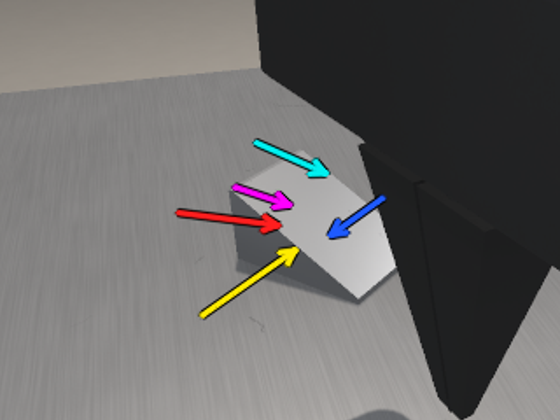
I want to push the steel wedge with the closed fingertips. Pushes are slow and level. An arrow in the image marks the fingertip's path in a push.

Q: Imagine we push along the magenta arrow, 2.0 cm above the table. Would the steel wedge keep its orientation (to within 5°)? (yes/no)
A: yes
